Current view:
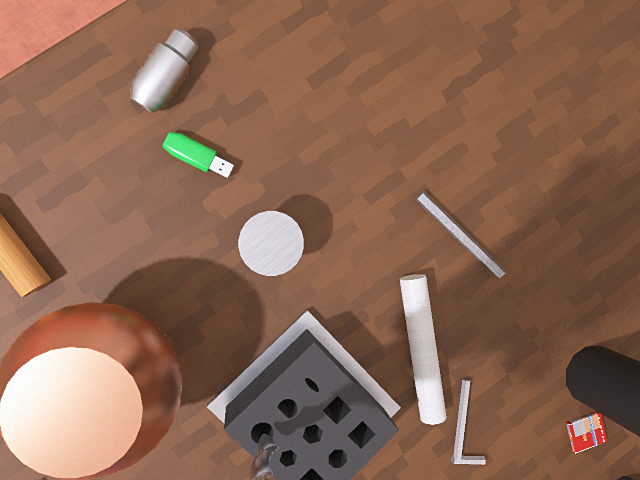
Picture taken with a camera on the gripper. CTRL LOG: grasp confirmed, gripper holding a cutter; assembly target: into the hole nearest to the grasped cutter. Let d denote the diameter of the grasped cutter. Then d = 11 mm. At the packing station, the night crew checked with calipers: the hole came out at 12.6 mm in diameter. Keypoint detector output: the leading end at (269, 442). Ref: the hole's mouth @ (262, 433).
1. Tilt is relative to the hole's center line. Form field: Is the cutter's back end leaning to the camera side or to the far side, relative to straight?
The back end leans 5° to the camera side.
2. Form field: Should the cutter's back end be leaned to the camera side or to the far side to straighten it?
The back end should be leaned 5° to the far side.
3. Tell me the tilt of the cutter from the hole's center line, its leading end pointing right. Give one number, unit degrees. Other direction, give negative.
+9
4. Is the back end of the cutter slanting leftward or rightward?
It slants leftward.
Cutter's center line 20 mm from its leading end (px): (265, 458)
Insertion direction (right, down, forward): [-0.16, -0.07, 0.99]
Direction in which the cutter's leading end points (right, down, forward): [0.00, 0.00, 1.00]
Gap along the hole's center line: 10.3 mm
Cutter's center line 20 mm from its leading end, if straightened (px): (271, 461)
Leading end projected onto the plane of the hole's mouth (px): (268, 433)
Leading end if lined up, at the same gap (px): (263, 442)
